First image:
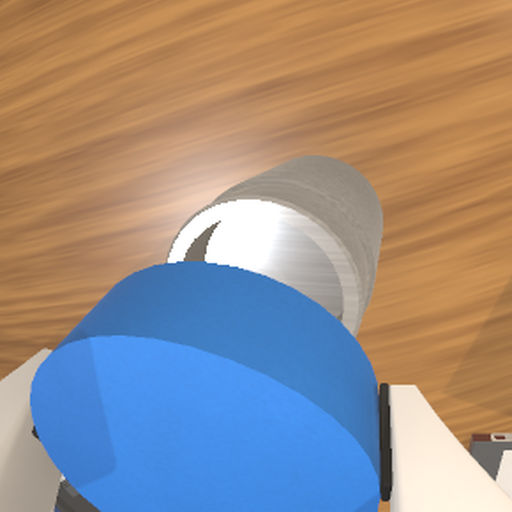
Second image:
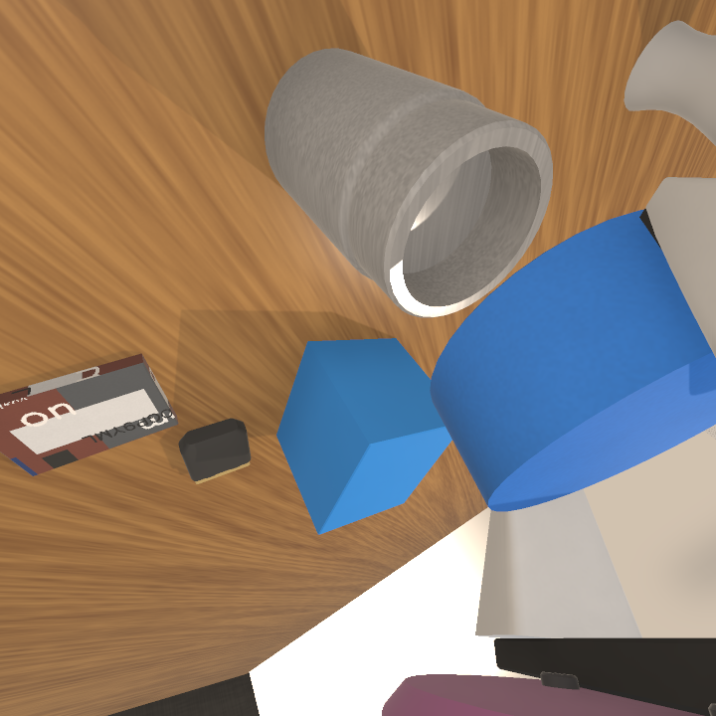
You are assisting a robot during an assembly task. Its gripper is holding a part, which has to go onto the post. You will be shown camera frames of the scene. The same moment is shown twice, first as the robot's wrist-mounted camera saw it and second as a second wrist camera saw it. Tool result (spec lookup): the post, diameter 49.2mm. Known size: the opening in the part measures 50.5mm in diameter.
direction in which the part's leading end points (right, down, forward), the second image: [-0.31, -0.74, 0.59]

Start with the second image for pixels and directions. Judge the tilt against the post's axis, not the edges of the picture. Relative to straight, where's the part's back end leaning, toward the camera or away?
It's leaning toward the camera.

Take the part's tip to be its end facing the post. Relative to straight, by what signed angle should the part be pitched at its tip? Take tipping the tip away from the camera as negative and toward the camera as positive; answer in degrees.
+5°
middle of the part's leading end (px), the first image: x=226, y=390
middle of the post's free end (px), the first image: x=257, y=297
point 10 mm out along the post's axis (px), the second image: x=501, y=258

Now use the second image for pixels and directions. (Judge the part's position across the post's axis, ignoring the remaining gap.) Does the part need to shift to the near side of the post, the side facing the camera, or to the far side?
far

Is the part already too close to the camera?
Yes
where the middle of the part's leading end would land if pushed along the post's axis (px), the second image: x=452, y=255
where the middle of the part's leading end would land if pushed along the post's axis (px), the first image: x=271, y=320

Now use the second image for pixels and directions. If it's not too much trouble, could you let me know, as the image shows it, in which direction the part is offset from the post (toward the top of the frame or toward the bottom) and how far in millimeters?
Toward the bottom of the frame, 5.9 mm

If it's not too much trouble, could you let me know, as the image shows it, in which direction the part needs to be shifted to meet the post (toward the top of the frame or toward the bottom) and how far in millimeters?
Toward the top of the frame, 5.9 mm

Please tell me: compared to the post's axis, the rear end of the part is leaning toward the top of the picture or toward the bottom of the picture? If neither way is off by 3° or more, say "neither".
down

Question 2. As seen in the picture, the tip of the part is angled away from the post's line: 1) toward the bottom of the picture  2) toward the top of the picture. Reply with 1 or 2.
2
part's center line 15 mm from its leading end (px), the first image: x=203, y=449
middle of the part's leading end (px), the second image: x=557, y=339
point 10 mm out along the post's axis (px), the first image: x=245, y=314
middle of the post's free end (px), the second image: x=473, y=238
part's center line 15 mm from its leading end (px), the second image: x=614, y=402
